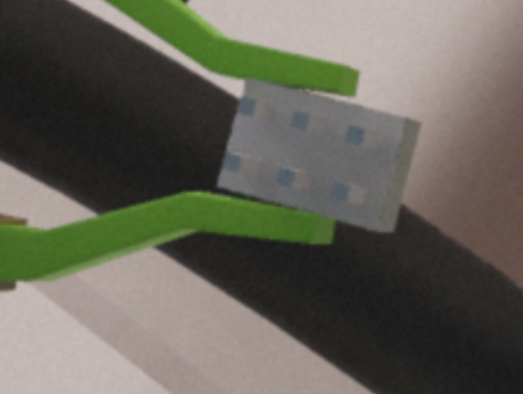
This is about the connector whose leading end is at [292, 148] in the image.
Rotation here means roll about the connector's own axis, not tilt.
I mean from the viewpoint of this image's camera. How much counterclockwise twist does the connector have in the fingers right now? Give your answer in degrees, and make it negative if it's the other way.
-5

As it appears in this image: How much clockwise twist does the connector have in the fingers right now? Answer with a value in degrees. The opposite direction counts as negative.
5

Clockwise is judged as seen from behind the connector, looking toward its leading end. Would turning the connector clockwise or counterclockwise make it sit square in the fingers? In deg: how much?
5° clockwise
